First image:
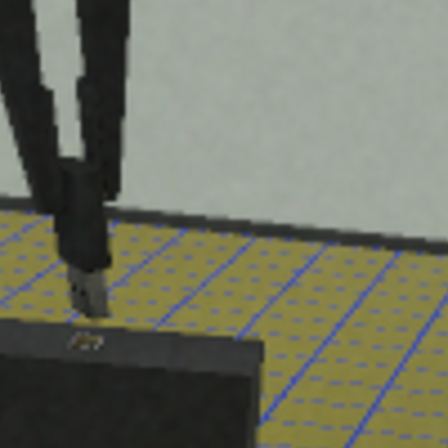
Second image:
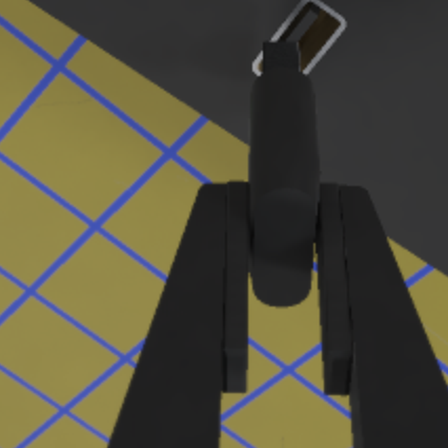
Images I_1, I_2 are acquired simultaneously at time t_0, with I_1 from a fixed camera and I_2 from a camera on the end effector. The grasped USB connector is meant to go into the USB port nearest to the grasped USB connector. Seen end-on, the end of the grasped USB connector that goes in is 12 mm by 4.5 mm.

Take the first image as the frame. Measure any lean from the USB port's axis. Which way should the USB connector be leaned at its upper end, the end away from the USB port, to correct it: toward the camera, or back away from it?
Back away from it
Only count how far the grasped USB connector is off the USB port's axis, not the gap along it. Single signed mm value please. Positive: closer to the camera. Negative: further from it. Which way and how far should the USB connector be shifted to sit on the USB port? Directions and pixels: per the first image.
2
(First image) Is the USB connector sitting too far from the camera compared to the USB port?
Yes
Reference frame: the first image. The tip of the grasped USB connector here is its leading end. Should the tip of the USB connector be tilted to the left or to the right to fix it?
The tip should be tilted to the left.
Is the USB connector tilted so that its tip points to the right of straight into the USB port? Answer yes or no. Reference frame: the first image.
yes
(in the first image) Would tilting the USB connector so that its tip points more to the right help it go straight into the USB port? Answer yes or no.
no
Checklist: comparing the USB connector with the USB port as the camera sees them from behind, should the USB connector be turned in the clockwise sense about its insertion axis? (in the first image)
Yes
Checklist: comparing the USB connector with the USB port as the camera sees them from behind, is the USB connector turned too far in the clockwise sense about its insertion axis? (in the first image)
No
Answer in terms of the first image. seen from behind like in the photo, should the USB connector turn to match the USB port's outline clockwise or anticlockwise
clockwise
